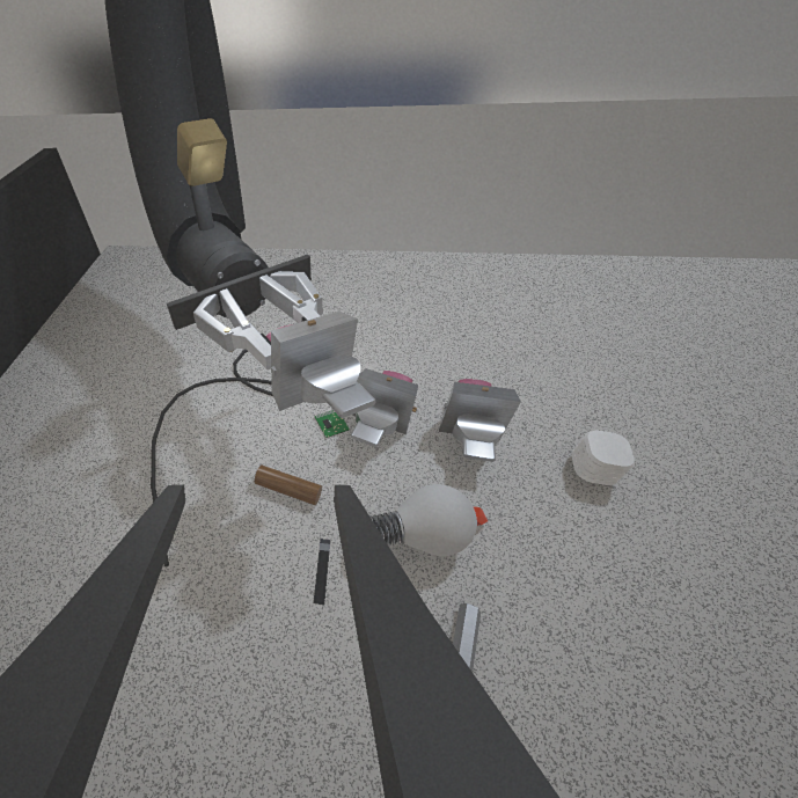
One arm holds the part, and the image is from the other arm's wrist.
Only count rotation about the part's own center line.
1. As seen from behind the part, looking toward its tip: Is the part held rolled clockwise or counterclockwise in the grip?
Counterclockwise
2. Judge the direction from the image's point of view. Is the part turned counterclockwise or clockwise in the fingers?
Clockwise
